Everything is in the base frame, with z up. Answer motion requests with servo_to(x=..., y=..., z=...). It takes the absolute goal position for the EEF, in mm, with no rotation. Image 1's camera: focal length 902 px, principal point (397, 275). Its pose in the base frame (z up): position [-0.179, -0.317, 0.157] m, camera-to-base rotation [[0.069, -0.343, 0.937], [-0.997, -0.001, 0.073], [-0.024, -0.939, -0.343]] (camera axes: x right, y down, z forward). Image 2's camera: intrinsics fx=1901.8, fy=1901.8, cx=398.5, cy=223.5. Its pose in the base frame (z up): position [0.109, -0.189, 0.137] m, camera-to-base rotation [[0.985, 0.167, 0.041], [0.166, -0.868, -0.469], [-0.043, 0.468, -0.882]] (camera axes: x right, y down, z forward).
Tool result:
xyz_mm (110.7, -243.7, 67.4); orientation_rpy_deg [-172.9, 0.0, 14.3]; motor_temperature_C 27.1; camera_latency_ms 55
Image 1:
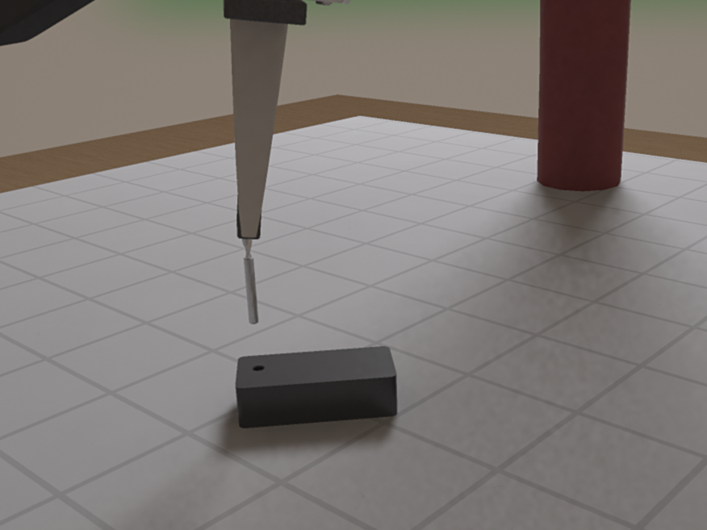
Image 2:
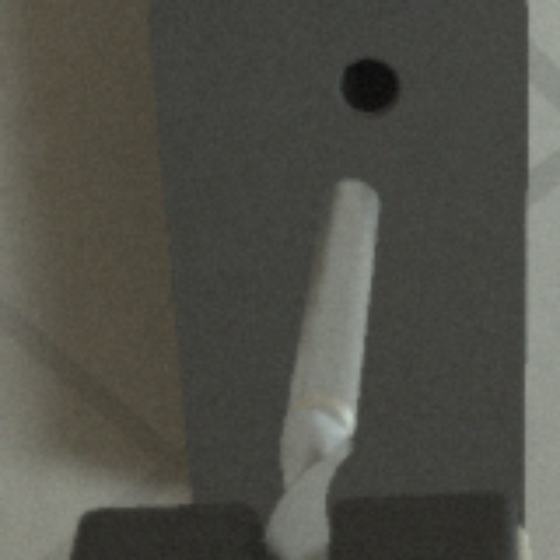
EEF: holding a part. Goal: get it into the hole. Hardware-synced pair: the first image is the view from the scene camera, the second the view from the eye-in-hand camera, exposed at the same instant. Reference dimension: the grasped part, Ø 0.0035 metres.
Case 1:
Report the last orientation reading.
[-172.9, 0.0, 14.3]

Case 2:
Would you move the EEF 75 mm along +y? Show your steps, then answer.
Now at (110.7, -243.7, 67.4)
Move by (0.0, 75.0, 0.0)
x: 110.7 + 0.0 = 110.7
y: -243.7 + 75.0 = -168.7
z: 67.4 + 0.0 = 67.4
=> servo_to(x=110.7, y=-168.7, z=67.4)
